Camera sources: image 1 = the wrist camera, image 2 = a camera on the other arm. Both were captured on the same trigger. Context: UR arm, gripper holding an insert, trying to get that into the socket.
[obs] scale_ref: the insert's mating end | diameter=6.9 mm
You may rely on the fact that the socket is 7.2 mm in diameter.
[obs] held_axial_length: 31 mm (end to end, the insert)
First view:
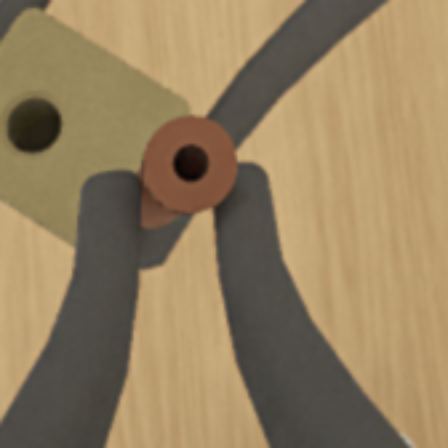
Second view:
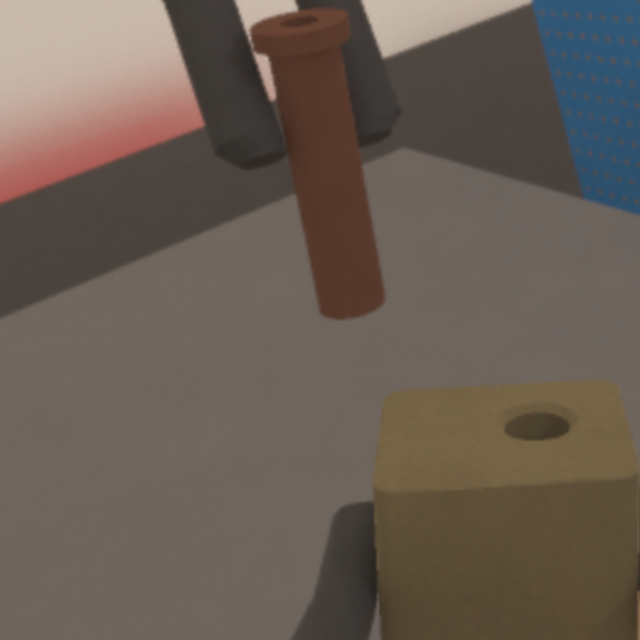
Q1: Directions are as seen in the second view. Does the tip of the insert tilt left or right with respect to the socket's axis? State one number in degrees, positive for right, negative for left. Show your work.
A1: Tip at (352, 303)
30 mm back along its center line: (300, 27)
If it were straight, that would be at (336, 19)
The difference has a component of 34.8 px left
At about 10.51 px/mm, that's 34.8 / 10.51 = 3.3 mm
Its rear end leans asin(3.3 / 30) = 6° that way, so its tip points right
Answer: 6
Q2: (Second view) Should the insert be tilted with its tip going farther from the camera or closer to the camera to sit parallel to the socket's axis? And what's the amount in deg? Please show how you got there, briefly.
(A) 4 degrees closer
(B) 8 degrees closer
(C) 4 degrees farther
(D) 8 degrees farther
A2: If it were straight, the insert would be seen about 68° from end-on
It's seen about 64° from end-on
Its rear end leans 68 - 64 = 4° closer to the camera, so its tip points farther from the camera
Answer: A
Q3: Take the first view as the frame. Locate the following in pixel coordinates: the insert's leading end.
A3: (152, 197)
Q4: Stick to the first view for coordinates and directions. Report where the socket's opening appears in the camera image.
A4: (33, 124)
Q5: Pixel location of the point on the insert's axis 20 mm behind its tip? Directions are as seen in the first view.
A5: (176, 176)
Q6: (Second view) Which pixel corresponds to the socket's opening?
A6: (537, 421)
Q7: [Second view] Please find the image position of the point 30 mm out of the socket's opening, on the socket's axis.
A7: (532, 155)
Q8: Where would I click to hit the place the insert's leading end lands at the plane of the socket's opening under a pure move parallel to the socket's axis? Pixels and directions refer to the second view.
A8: (359, 428)
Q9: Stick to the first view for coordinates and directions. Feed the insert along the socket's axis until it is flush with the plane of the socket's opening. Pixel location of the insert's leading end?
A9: (154, 207)
